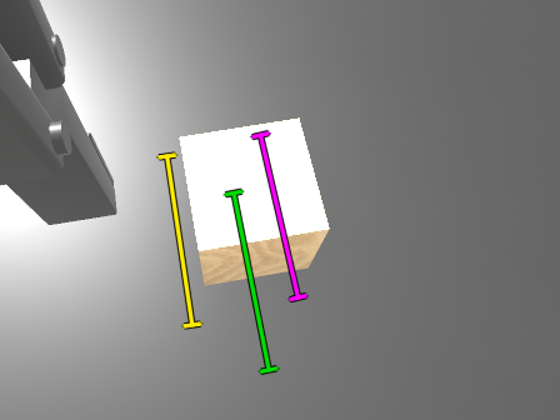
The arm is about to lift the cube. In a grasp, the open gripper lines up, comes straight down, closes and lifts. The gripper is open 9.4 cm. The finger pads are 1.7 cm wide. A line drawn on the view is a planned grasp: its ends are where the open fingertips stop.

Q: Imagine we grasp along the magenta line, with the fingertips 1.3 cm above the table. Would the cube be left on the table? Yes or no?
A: No
